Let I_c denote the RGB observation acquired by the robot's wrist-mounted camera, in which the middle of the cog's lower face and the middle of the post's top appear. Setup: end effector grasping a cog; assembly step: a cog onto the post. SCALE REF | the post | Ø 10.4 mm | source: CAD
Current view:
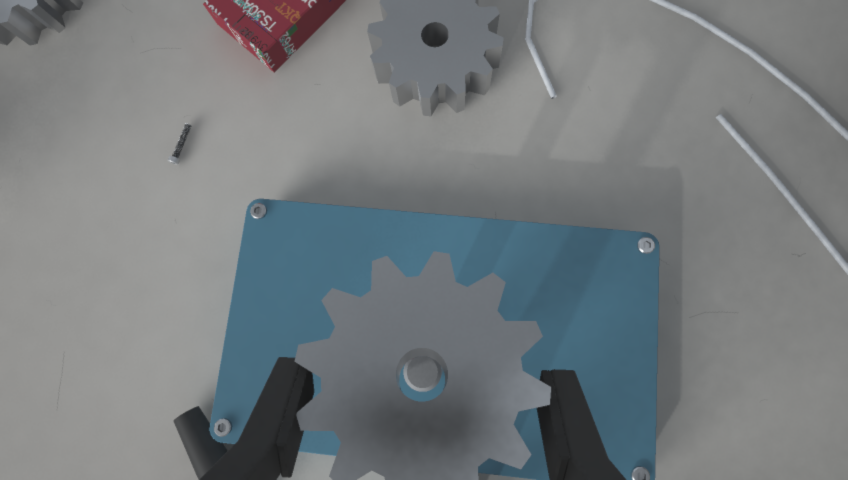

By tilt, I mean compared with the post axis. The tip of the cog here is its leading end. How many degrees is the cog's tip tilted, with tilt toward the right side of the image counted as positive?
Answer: -3°
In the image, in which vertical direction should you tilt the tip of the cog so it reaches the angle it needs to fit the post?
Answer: Up
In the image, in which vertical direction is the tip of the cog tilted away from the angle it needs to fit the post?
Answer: Down
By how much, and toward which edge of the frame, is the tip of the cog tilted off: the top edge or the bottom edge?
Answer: 6° toward the bottom edge
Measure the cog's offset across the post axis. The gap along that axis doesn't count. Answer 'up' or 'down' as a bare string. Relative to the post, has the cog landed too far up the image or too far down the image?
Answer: down
